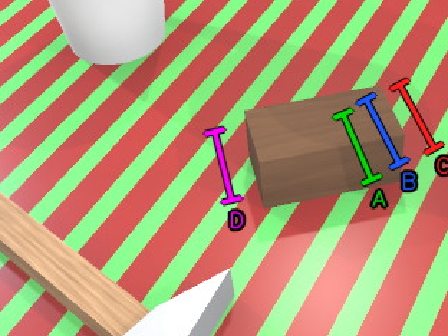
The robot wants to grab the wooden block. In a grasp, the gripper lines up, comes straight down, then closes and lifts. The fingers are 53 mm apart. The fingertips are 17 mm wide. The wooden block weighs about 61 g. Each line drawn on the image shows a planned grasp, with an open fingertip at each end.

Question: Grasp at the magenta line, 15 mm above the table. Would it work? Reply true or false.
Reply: false
